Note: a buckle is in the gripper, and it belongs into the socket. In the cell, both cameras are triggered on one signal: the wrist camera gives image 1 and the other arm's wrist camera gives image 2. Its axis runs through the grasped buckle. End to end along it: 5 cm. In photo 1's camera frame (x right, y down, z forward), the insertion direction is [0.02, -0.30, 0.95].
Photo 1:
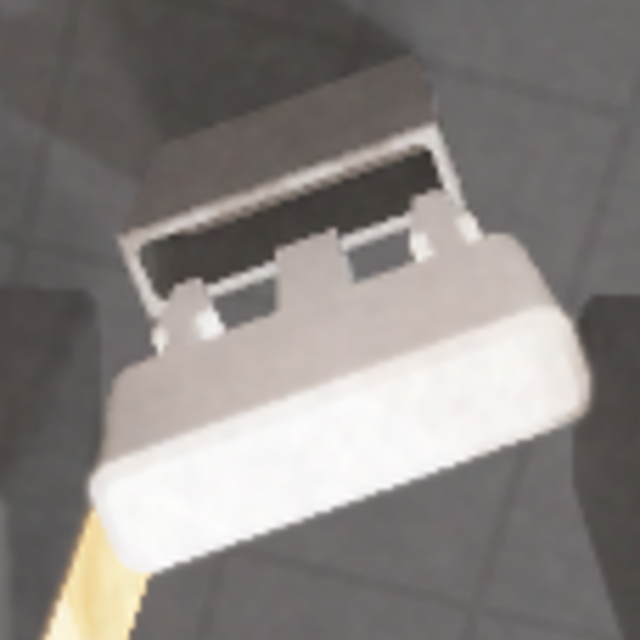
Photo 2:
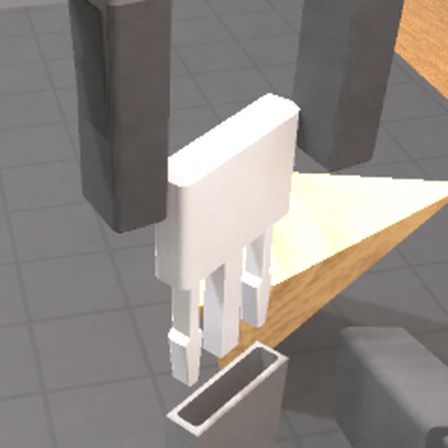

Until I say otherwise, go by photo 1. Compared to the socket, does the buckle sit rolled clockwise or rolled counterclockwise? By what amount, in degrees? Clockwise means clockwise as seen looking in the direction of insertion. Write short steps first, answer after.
Across its tip, its midline runs from (181, 312) to (450, 213)
Matched to the socket, that would run from (181, 312) to (449, 212)
So it's rolled about 0°
Answer: 0°

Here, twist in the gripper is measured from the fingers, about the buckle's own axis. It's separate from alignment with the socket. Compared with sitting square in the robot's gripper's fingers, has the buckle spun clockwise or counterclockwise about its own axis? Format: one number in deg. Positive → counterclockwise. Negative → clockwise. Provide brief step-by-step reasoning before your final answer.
Across its tip, its midline runs from (181, 312) to (450, 213)
Square in the fingers, that would run from (171, 263) to (458, 262)
So it's rolled about 21° counterclockwise
Answer: 21

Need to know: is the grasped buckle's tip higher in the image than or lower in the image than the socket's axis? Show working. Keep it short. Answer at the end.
Tip at (314, 262), socket at (290, 223)
Gap along the axis ≈ 10.8 mm
Pushed straight in, it lands at (316, 234)
Its miss has a component of 11.0 px down in the image
Scale that way ≈ 10.43 px/mm
Offset = 11.0 / 10.43 = 1.1 mm
Answer: Lower

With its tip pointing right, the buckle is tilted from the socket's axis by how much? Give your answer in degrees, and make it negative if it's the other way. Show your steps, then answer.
Tip at (314, 262)
30 mm back along its center line: (328, 358)
If it were straight, that would be at (308, 365)
The difference has a component of 20.1 px right
At about 13.88 px/mm, that's 20.1 / 13.88 = 1.4 mm
Its back end leans asin(1.4 / 30) = 3° that way, so its tip points left
Answer: -3
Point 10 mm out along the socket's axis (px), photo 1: (287, 248)
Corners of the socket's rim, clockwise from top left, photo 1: (133, 246), (427, 139), (449, 199), (157, 303)
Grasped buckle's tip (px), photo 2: (220, 347)
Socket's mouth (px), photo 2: (229, 384)
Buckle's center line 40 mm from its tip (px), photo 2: (227, 182)
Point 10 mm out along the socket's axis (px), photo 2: (232, 350)
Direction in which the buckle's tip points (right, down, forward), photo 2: [0.06, 0.71, 0.70]
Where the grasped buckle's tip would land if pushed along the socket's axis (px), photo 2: (217, 385)
